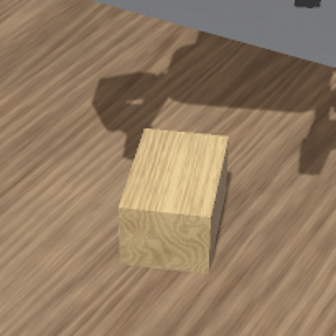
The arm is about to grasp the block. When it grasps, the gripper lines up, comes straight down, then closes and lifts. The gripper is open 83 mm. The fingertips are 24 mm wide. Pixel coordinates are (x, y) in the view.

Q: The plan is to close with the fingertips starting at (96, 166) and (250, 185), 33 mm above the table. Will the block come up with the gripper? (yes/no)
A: yes
